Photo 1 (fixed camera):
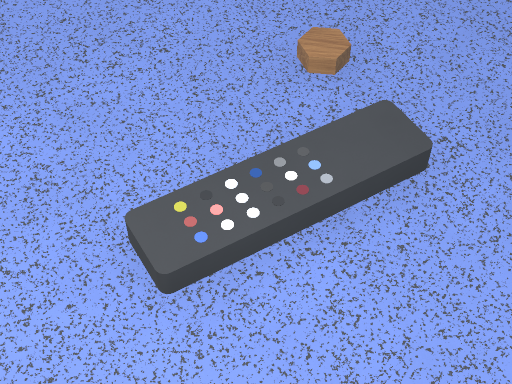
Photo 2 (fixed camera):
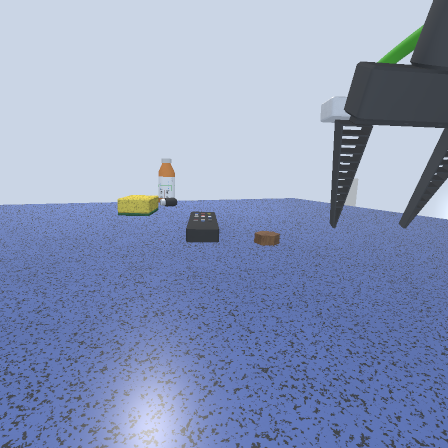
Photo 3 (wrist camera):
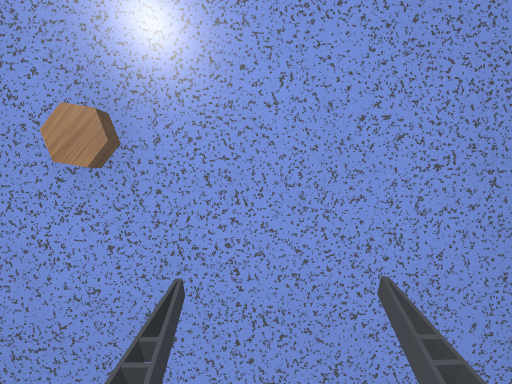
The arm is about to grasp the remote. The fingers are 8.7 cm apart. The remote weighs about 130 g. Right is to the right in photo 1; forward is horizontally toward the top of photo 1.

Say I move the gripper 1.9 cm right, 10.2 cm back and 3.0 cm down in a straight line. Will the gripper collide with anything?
No
